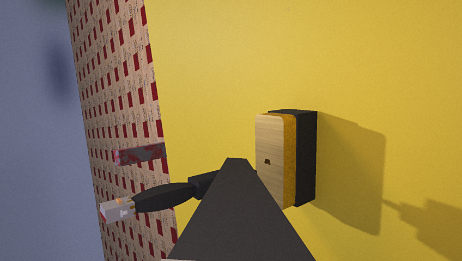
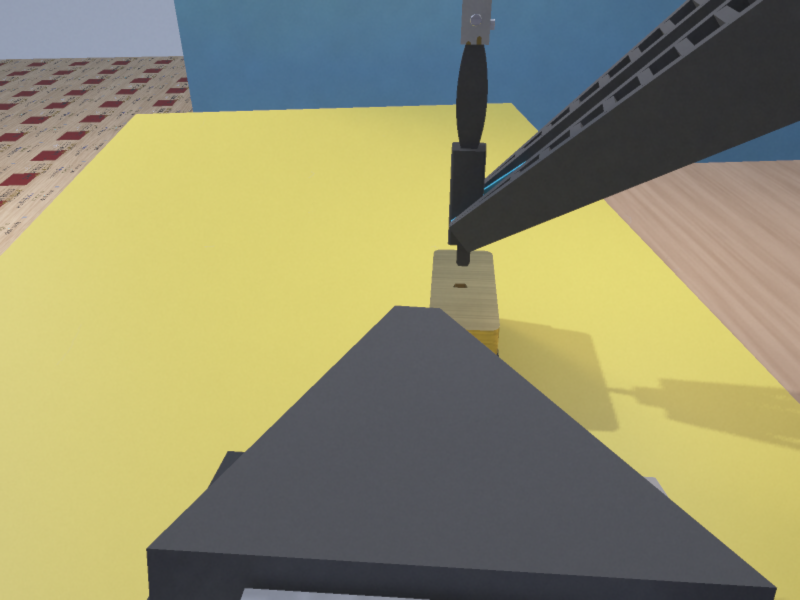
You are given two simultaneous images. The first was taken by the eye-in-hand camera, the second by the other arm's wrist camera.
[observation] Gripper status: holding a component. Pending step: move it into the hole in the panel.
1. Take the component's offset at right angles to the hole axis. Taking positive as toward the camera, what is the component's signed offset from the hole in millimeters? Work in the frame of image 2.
+3.5 mm
